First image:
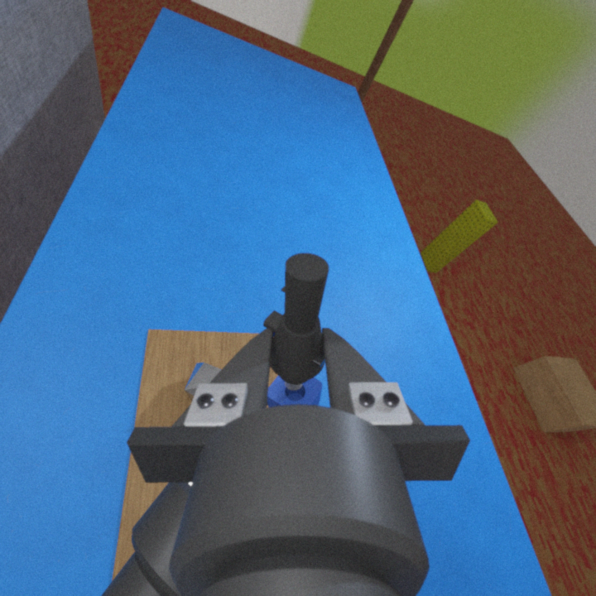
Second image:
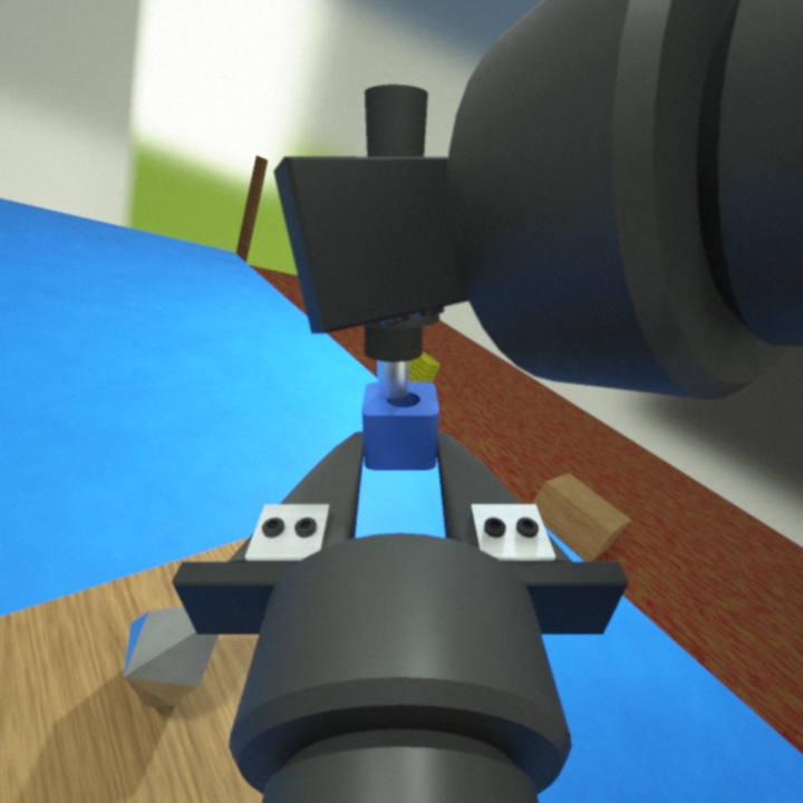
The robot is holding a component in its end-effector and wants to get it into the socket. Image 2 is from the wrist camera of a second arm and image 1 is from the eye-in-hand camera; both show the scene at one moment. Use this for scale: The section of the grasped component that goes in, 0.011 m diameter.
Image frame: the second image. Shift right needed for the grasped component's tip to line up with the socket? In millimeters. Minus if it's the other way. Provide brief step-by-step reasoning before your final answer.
Leading end at (392, 392), socket at (403, 399)
Gap along the axis ≈ 0.5 mm
Pushed straight in, it lands at (392, 394)
Its miss has a component of 10.7 px left
Scale that way ≈ 2.83 px/mm
Offset = 10.7 / 2.83 = 3.8 mm
Answer: 3.8
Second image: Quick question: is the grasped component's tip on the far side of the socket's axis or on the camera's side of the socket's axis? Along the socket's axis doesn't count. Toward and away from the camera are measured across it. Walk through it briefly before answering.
The second image: leading end at (392, 392), socket at (403, 399)
The first image: leading end at (293, 382), socket at (295, 391)
Let g be the gap along the axis, d the offset away from the second image's camera, and s the offset to the right in the second image
s ≈ -3.8 mm
In the second image it looks 2.3 mm out along the axis: 0.88 g + 0.48 d + 0.01 s = 2.3
In the first image it looks 5.0 mm out along the axis: 0.43 g + 0.77 d - 0.47 s = 5.0
Solving: g = 0.5 mm, d = 3.9 mm
Answer: far side
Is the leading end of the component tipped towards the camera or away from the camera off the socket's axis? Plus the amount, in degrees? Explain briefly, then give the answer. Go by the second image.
If it were straight, the component would be seen about 62° from end-on
It's seen about 66° from end-on
Its back end leans 66 - 62 = 4° away from the camera, so its leading end points towards the camera
Answer: towards, 4°
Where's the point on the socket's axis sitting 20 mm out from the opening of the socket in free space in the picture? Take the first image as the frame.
(295, 374)
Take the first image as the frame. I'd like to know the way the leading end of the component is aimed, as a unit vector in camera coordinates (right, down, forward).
[-0.07, 0.71, 0.70]
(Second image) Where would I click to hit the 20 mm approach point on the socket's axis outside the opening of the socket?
(403, 345)
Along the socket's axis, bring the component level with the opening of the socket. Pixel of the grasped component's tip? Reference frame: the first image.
(293, 382)
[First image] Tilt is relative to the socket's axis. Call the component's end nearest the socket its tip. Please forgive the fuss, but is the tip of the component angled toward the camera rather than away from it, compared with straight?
Yes
